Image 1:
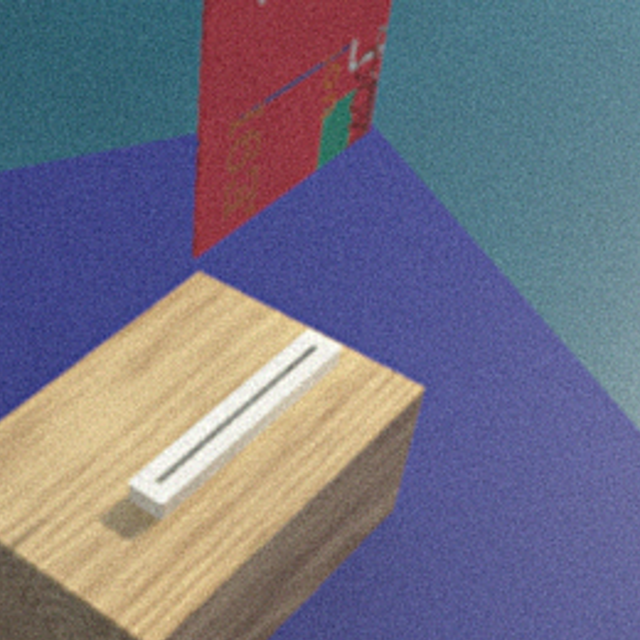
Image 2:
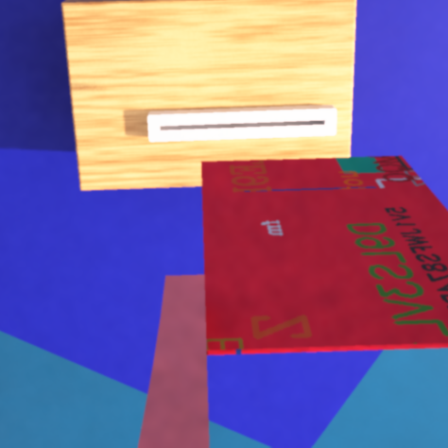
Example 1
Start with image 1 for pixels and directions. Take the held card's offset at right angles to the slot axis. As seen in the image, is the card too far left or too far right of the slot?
Too far right
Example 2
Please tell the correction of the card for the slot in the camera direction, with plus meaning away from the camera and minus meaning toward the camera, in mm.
-12.7 mm
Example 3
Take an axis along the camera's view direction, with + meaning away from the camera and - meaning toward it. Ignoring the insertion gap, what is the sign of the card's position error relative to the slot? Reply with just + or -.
+
